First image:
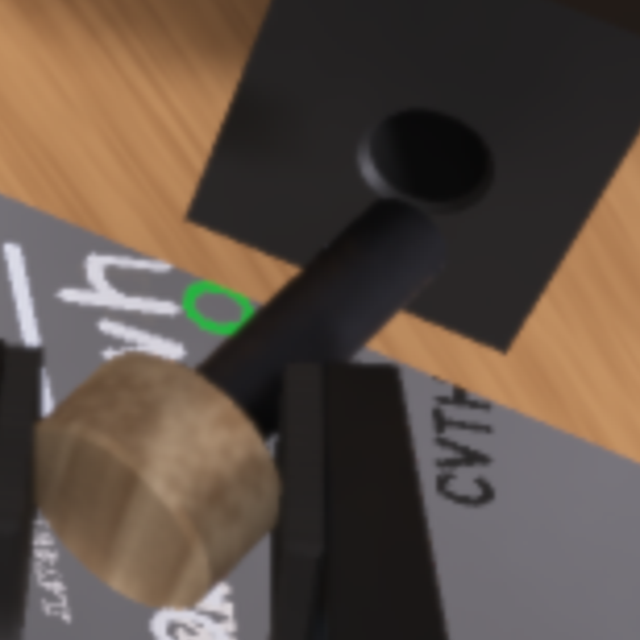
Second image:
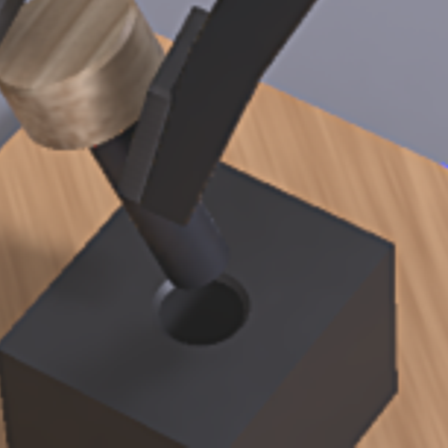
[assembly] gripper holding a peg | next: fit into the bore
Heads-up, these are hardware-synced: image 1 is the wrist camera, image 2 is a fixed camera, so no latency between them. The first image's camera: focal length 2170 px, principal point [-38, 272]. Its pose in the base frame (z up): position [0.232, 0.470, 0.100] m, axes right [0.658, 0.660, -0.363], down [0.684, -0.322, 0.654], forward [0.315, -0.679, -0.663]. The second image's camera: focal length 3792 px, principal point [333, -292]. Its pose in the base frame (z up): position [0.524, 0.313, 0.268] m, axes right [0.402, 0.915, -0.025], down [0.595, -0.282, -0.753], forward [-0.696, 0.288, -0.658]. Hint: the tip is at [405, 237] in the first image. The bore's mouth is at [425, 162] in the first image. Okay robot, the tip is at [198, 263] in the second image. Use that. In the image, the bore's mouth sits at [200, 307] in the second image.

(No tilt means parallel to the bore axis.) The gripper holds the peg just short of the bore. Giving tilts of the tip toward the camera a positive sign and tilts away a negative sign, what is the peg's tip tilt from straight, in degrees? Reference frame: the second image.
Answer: +6°
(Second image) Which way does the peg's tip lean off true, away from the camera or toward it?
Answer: Toward
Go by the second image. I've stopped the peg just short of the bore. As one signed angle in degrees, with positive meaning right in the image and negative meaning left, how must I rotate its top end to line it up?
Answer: 20°
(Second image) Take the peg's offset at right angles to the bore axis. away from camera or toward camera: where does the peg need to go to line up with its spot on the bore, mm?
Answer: away from camera, 1 mm
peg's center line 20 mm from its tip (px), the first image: [225, 410]
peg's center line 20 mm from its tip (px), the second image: [112, 119]
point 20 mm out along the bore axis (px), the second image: [190, 168]
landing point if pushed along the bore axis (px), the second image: [202, 313]
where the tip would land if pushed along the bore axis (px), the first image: [429, 170]
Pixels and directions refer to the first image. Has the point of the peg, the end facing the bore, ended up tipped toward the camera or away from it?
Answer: Toward the camera
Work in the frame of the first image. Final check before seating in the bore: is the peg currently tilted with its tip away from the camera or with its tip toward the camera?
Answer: It is tilted with its tip 6° toward the camera.
